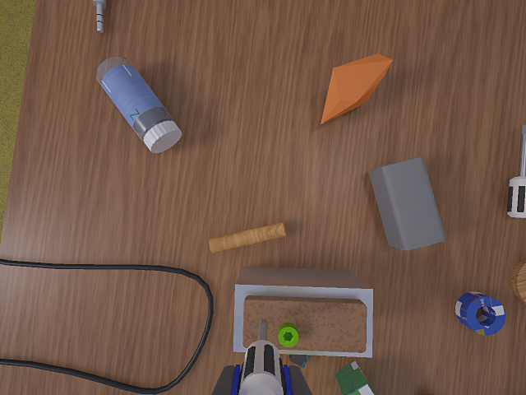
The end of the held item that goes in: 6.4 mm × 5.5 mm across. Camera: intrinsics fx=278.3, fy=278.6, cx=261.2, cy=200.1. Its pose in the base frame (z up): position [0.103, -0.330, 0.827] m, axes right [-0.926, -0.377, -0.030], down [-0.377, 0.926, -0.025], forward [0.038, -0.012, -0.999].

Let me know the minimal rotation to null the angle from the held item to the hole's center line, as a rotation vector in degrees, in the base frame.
[-4, -1, 0]
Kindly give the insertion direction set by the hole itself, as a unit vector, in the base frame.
[0.00, 0.00, -1.00]
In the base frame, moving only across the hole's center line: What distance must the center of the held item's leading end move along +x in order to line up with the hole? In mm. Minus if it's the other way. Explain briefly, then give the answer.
Move right ≈ 17.9 mm, along [-0.91, -0.42, 0.00]
Move farther from the camera ≈ 12.7 mm, along [-0.42, 0.91, 0.00]
x: 17.9 × -0.91 + 12.7 × -0.42 = -21.6 mm
Final answer: -21.6
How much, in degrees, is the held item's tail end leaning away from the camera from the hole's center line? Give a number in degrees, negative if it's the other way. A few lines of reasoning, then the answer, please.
If it were straight, the held item would be seen about 22° from end-on
It's seen about 18° from end-on
Its tail end leans 22 - 18 = 4° closer to the camera, so its tip points farther from the camera
Final answer: -4
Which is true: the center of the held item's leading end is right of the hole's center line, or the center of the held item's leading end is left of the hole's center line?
left
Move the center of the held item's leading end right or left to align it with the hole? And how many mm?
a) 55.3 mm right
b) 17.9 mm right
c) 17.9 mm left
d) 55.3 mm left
b
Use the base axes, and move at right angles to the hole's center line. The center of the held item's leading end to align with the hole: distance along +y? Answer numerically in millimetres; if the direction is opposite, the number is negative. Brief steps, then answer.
Move right ≈ 17.9 mm, along [-0.91, -0.42, 0.00]
Move farther from the camera ≈ 12.7 mm, along [-0.42, 0.91, 0.00]
y: 17.9 × -0.42 + 12.7 × 0.91 = 4.0 mm
Final answer: +4.0
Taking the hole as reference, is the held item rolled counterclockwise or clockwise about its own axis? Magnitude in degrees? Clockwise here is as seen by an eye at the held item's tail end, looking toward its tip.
Can't tell exactly from this view: probably between 9 deg clockwise and 19 deg counterclockwise. A closer look or another angle would help.
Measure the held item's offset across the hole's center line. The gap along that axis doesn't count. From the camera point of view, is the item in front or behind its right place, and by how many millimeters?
In front, 12.7 mm
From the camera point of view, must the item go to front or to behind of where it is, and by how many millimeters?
To behind, 12.7 mm
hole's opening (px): x=288, y=337
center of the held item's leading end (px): x=263, y=322
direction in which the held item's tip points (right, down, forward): [0.02, 0.10, 0.99]
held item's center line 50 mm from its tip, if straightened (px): x=261, y=359
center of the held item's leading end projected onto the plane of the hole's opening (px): x=263, y=320
